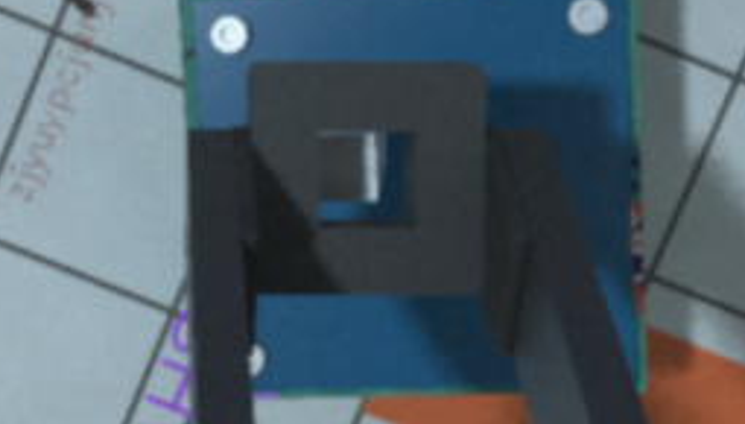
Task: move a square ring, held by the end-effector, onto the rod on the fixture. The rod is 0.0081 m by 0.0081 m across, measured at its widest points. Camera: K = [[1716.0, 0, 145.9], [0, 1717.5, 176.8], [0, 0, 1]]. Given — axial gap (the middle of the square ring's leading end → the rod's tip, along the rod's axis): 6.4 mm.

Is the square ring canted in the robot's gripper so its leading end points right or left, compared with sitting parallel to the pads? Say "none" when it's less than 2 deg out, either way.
none
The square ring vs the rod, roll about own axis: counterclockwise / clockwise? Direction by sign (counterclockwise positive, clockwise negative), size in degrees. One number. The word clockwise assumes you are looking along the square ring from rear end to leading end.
-3
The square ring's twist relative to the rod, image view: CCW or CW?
CW
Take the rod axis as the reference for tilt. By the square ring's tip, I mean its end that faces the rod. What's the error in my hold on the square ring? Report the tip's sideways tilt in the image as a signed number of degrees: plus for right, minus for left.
-9°
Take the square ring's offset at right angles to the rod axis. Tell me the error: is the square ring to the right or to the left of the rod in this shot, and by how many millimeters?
To the right, 2.2 millimeters
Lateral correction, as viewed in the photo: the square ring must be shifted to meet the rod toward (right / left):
Left
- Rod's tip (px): (341, 168)
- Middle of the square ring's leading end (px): (358, 173)
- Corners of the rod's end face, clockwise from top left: (306, 136), (374, 133), (377, 200), (309, 202)
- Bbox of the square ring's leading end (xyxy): [246, 61, 471, 284]
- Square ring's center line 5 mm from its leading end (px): (363, 177)
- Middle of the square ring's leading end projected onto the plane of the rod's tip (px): (360, 167)
